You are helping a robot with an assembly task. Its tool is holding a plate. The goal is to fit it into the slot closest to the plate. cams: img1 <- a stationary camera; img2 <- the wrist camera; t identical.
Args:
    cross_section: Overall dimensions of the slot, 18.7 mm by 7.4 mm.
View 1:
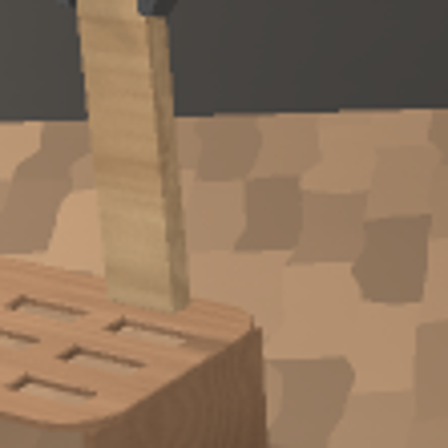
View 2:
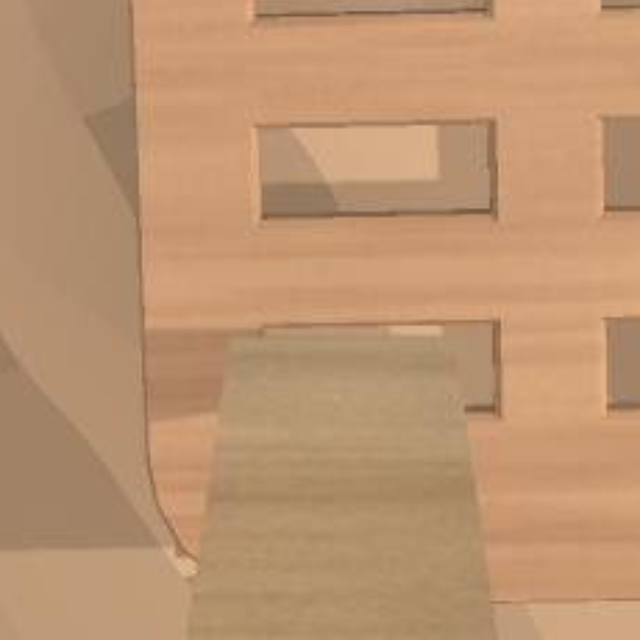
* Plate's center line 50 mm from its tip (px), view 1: [126, 67]
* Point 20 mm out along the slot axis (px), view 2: [378, 469]
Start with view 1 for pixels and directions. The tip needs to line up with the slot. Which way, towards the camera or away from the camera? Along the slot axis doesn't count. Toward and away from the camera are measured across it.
Away
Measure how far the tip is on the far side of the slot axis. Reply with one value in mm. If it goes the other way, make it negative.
-4
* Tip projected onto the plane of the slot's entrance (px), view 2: [343, 338]
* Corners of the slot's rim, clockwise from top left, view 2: [263, 331], [493, 326], [495, 415], [266, 419]
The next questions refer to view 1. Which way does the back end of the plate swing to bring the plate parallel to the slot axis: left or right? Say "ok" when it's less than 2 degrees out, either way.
ok
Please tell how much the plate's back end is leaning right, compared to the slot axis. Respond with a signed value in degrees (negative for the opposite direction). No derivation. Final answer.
-1
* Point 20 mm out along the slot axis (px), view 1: [142, 241]
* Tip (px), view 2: [342, 372]
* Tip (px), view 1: [149, 302]
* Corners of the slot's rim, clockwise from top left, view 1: [104, 329], [125, 316], [195, 332], [175, 344]
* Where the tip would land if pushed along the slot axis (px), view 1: [152, 338]
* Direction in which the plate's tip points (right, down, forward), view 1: [0.08, 0.87, 0.49]
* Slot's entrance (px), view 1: [149, 330]
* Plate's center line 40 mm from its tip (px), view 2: [342, 602]
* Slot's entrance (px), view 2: [379, 373]
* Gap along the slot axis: 8 mm
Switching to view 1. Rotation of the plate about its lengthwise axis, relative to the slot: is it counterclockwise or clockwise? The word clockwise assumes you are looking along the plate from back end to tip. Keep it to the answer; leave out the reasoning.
Clockwise
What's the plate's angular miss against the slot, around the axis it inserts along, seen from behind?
2 degrees clockwise
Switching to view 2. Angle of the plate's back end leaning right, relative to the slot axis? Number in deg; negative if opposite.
+1
